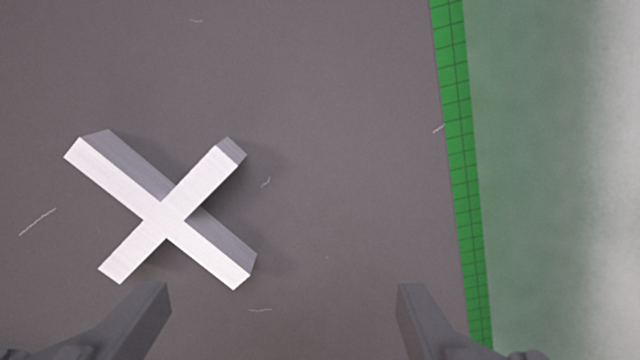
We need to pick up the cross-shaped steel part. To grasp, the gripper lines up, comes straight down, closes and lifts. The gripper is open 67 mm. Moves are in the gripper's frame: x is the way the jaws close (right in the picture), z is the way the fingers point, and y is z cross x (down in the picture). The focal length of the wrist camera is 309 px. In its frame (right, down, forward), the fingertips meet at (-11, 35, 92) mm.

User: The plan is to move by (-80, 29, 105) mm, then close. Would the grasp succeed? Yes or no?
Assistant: Yes

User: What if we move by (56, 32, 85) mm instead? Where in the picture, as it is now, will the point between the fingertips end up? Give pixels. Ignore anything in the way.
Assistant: (395, 242)

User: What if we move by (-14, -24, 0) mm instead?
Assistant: (227, 225)

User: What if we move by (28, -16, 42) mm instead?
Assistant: (363, 194)
